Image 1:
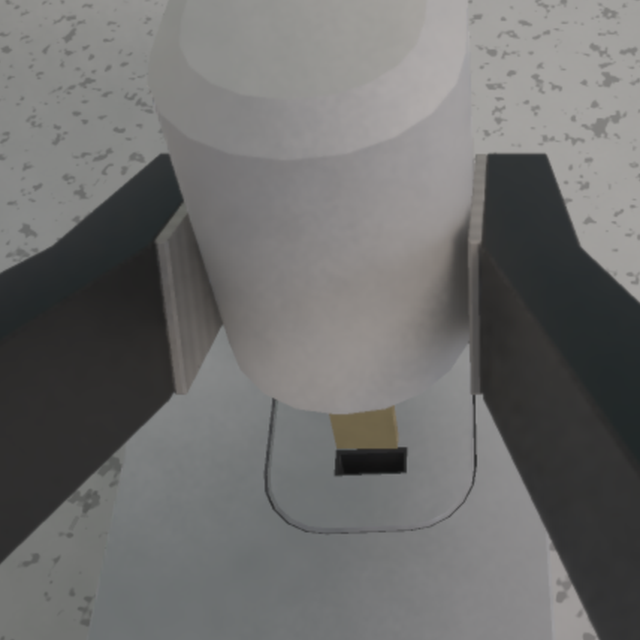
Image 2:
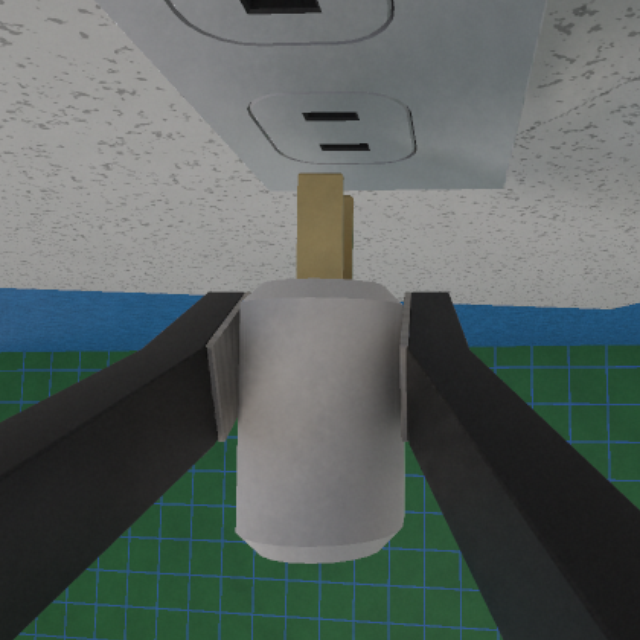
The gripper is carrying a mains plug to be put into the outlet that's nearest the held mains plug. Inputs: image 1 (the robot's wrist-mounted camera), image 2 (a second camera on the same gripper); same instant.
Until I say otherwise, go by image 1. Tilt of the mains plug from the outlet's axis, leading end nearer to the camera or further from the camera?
Nearer
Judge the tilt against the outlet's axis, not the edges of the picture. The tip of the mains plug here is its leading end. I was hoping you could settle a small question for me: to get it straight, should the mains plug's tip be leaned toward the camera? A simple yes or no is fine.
No
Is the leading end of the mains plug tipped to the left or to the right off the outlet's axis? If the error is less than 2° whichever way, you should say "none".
none
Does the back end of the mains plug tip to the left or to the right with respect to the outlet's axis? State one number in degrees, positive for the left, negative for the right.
0
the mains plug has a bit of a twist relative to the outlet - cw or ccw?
cw
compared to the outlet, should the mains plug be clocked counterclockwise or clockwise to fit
counterclockwise
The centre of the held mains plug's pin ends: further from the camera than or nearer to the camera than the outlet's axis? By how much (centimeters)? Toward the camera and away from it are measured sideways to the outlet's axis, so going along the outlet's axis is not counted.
0.3 cm nearer
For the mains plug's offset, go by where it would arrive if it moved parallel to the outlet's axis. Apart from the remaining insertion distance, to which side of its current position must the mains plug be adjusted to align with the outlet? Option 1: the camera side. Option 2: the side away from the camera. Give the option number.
2
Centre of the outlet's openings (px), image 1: (373, 411)
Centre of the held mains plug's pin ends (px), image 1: (373, 391)
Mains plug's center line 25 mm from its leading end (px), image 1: (348, 239)
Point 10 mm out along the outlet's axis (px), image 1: (364, 364)
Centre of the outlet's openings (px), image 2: (338, 132)
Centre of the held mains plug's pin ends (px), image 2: (327, 185)
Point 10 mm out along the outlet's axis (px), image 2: (337, 195)
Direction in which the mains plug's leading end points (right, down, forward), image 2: [0.00, -1.00, 0.07]
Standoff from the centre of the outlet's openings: 0.9 cm
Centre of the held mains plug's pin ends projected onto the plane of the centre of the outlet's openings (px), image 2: (328, 125)
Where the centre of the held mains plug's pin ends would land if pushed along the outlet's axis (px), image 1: (380, 434)
